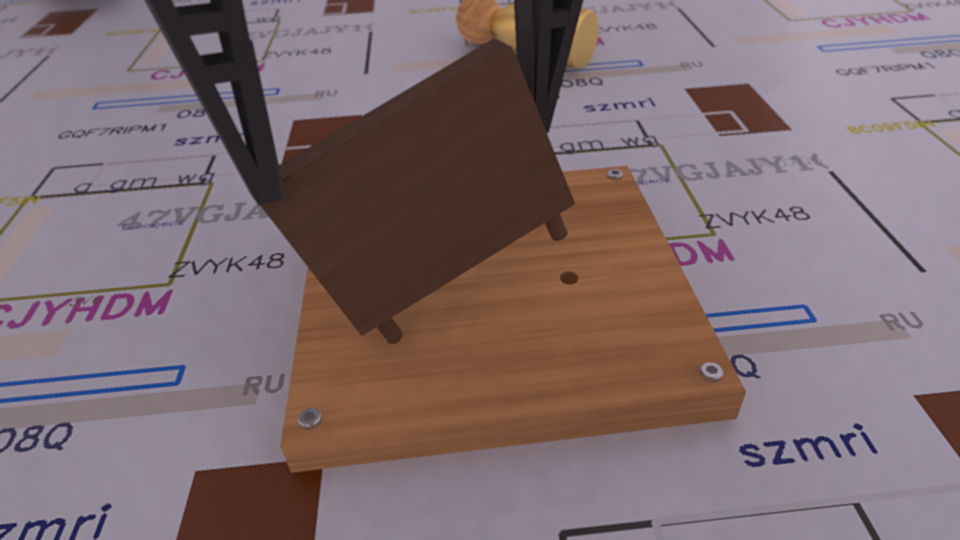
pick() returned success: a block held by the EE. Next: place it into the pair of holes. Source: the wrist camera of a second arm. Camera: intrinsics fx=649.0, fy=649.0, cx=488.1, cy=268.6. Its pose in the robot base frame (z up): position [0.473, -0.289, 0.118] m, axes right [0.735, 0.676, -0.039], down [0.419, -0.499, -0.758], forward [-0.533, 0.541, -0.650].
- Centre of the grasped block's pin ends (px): [479, 287]
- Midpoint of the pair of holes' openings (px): [480, 286]
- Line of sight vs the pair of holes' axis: 48°
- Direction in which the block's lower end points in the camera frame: [0.39, 0.71, 0.59]
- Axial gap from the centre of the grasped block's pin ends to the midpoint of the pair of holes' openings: 7.7 mm
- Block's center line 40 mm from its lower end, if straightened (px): [469, 133]
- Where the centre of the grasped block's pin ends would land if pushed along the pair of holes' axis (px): [480, 311]
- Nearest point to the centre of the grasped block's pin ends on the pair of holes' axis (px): [479, 263]

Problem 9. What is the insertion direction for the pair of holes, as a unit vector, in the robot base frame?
[0.00, 0.00, -1.00]

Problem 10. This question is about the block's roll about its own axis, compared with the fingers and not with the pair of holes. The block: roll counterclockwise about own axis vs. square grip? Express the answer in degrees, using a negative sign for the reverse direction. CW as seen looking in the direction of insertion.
-11

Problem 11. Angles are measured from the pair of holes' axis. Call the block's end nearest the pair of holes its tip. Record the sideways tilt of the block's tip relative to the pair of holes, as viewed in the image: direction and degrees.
Right, 21°

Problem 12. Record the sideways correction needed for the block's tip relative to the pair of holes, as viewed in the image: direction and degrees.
Left, 21°

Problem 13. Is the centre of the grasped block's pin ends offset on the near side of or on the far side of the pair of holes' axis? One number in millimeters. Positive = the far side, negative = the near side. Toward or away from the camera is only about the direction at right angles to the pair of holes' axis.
-8.6

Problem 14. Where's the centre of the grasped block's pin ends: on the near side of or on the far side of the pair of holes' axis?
Near side

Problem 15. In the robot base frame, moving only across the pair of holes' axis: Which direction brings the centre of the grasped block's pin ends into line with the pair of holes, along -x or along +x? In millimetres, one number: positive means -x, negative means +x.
5.9

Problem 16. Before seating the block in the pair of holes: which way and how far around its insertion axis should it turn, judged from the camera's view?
clockwise 17°

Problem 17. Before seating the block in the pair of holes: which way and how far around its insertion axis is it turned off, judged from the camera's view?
counterclockwise 17°

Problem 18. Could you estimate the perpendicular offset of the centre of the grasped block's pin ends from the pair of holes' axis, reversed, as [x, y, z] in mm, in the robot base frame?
[-5.9, 6.3, 0.0]

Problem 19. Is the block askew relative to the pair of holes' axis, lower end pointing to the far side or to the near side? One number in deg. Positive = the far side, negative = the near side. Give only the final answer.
-2
